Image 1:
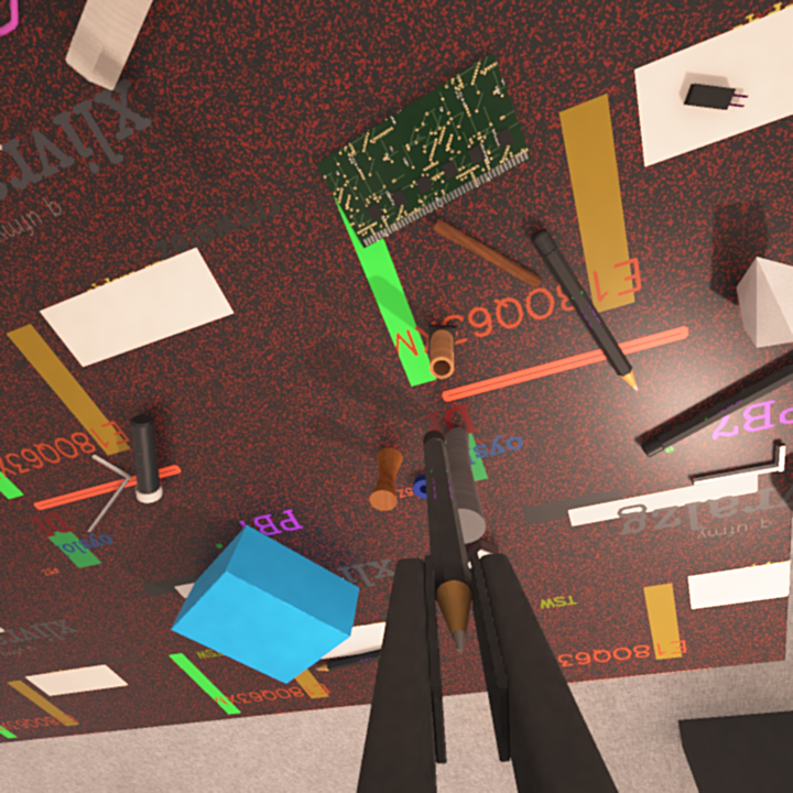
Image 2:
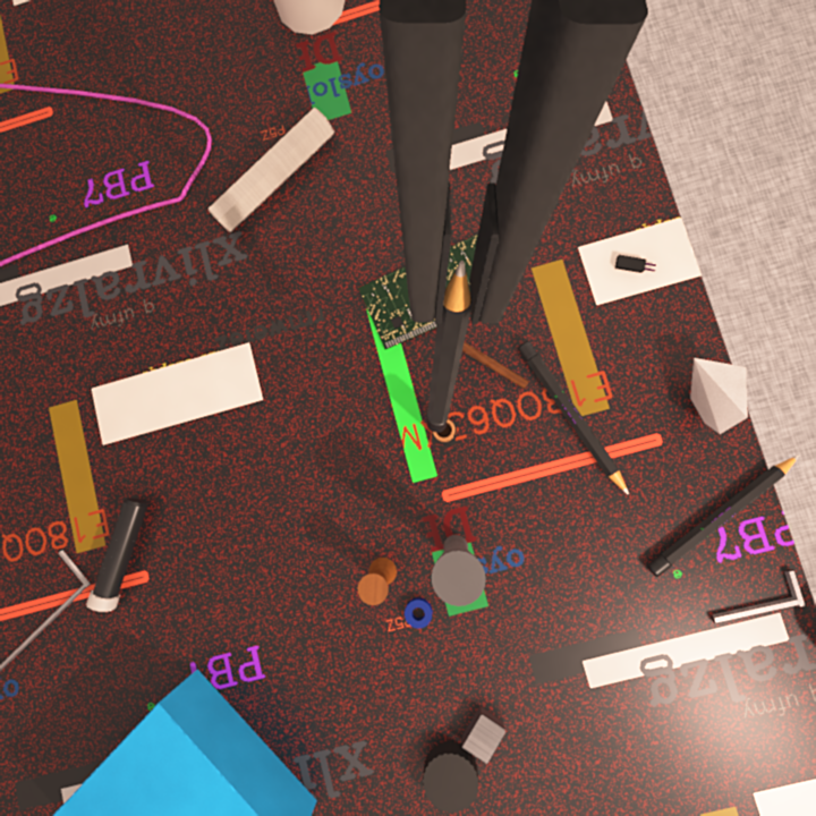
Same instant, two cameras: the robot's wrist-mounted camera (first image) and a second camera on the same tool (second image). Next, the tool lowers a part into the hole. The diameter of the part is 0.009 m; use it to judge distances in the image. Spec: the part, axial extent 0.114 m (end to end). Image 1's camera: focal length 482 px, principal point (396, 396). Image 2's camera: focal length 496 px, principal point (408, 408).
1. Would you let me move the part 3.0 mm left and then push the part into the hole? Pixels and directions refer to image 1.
Not yet. That move goes the wrong way. Tilt the part's back end 3° left and 17° away from the camera, pivoting on its leading end. Shift the part 3.0 mm right. Then push it straight in.
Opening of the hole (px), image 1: (441, 368)
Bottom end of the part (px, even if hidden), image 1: (433, 439)
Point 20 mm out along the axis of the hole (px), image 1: (441, 387)
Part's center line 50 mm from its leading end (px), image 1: (440, 494)
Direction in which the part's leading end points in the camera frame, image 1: [0.03, -0.25, 0.97]
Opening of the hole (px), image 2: (443, 429)
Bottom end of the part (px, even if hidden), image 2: (436, 424)
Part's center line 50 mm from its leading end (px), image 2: (443, 376)
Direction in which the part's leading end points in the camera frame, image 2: [0.00, 0.37, 0.93]
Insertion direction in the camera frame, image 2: [0.08, 0.09, 0.99]
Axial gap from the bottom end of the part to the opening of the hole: 61.7 mm
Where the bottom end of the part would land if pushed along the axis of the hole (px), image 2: (438, 430)
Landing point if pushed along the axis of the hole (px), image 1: (435, 368)
